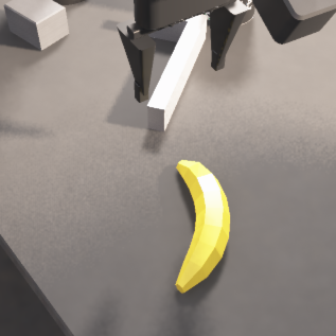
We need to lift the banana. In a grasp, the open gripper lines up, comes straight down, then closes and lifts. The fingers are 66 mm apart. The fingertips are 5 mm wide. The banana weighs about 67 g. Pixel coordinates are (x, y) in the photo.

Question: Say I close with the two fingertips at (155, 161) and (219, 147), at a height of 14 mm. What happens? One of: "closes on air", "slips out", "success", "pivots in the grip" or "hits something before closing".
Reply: closes on air
